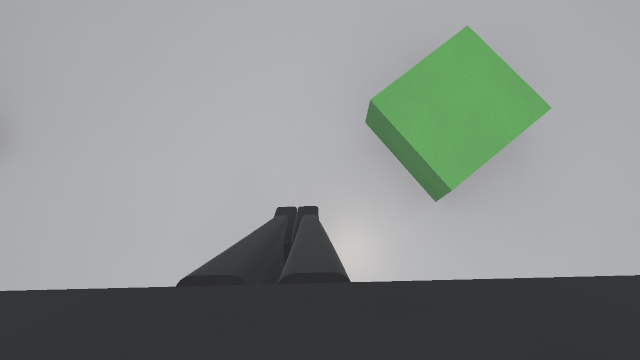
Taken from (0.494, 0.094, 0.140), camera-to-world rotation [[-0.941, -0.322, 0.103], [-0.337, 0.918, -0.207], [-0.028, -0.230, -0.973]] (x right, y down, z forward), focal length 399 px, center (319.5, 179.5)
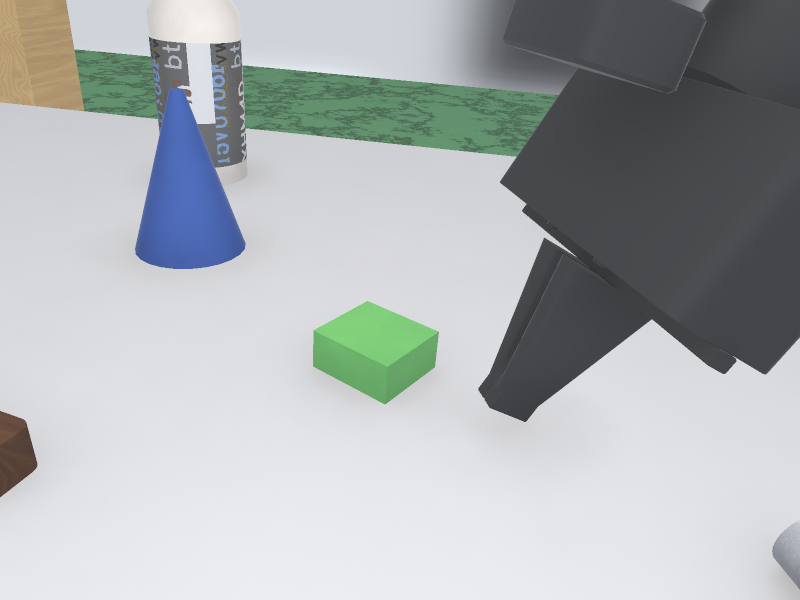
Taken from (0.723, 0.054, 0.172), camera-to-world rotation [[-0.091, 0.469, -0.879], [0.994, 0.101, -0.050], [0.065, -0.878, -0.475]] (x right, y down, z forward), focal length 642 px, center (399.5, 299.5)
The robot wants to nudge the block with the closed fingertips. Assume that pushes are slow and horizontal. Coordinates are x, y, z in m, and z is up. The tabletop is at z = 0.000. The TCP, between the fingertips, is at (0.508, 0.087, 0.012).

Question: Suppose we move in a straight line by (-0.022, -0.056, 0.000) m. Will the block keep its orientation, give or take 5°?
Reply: No
